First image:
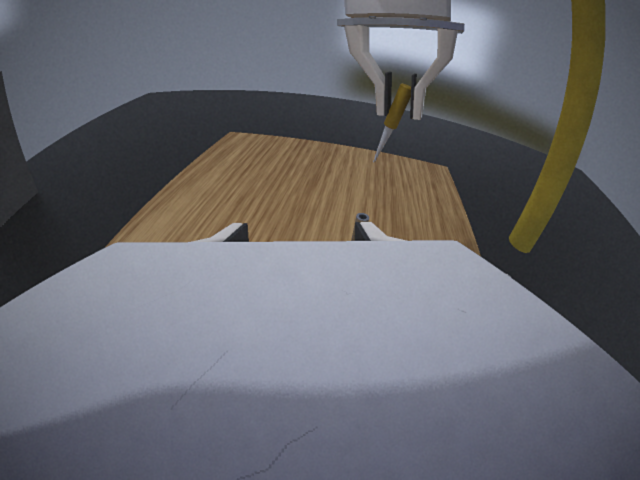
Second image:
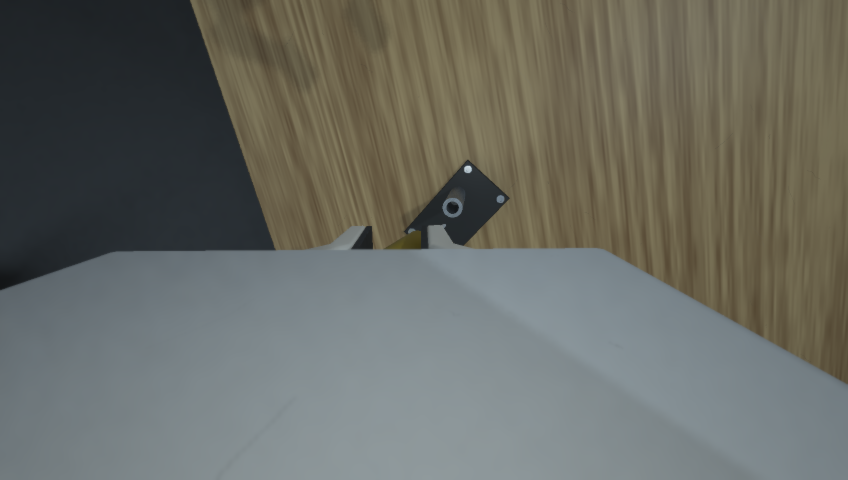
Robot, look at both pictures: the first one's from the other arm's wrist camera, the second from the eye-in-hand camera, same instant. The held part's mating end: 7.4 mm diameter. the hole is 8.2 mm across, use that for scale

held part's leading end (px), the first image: (373, 161)
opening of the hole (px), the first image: (362, 216)
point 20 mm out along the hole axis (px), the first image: (366, 199)
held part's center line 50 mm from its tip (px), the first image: (396, 111)
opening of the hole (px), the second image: (452, 207)
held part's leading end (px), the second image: (444, 225)
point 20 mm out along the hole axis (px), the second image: (450, 213)
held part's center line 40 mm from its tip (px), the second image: (415, 246)
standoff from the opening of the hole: 61 mm
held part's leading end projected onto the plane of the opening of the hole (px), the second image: (452, 205)
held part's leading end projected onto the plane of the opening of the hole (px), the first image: (362, 217)
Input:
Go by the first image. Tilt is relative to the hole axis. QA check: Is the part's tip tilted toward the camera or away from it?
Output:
The tip is tilted 2° away from the camera.
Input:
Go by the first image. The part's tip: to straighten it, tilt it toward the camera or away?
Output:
Toward, by 2°.
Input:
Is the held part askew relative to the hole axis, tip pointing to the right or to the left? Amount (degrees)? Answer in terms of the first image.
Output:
left, 11 deg
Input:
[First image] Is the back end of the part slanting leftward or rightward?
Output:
It slants rightward.
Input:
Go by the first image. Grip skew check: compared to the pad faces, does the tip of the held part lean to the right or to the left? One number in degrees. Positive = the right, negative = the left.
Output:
-20
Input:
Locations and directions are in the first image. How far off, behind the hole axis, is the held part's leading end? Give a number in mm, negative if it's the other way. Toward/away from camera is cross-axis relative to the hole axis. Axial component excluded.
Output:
-2
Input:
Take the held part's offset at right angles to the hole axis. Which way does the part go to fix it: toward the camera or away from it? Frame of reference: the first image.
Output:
Away from the camera, 2 mm.
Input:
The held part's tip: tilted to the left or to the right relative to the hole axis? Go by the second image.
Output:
right
